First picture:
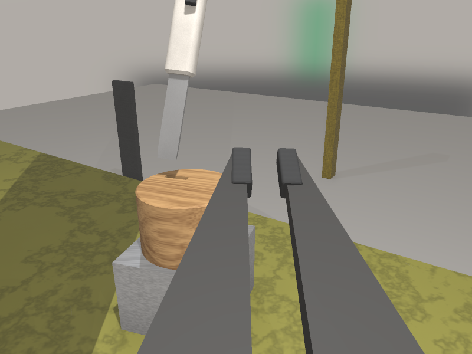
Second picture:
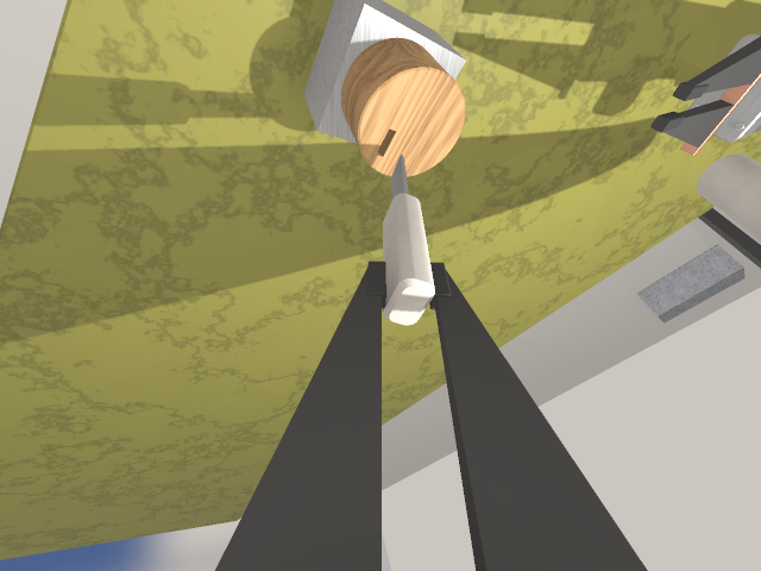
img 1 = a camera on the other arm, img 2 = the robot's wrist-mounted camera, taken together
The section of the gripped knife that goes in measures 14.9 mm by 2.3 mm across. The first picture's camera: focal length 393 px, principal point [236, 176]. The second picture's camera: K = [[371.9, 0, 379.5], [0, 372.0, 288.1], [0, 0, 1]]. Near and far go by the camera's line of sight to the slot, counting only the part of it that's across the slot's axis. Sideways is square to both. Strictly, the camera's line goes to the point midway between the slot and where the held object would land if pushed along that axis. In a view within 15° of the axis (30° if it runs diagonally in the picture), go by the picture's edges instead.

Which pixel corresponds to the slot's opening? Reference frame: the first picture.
[176, 177]

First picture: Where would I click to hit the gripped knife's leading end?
[166, 159]

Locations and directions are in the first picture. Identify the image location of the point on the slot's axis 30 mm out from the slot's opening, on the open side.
[174, 138]

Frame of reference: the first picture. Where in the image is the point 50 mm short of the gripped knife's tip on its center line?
[177, 89]

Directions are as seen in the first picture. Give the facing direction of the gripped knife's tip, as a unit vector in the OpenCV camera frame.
[-0.16, 0.99, 0.05]

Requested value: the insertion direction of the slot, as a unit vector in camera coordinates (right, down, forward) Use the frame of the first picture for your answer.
[0.00, 0.93, 0.36]

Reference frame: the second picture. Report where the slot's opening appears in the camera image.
[386, 143]

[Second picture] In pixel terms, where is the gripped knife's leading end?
[397, 165]

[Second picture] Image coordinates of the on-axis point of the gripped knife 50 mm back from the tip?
[400, 202]

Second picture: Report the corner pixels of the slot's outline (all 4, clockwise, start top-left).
[389, 128], [396, 131], [383, 156], [376, 154]

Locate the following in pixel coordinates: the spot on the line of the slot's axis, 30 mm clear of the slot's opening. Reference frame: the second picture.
[401, 170]

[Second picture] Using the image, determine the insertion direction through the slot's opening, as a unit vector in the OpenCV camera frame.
[-0.28, -0.76, 0.59]

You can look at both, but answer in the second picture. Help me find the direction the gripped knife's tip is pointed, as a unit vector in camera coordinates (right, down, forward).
[0.00, -0.64, 0.77]

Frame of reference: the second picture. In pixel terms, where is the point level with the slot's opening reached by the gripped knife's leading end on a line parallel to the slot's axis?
[389, 151]

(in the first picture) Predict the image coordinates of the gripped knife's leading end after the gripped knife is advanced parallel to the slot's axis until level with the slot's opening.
[168, 179]

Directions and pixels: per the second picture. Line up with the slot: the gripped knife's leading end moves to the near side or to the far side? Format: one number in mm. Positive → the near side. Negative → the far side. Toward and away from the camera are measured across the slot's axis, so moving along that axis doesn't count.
6.7

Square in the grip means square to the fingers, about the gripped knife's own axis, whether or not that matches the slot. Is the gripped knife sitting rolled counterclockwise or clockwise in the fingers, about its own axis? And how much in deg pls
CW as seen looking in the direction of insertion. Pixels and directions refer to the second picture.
Clockwise, 20.3°

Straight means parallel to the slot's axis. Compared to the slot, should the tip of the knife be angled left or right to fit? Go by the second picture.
Left.

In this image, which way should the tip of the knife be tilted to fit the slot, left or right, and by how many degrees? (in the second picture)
Left, 8.9 degrees

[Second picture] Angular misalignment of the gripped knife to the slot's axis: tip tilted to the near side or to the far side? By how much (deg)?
Far side, 18.8°

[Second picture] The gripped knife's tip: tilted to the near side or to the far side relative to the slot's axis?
Far side

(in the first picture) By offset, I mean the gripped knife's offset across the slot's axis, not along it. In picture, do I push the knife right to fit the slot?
Yes

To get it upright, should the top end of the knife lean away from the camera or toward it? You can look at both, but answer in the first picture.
toward
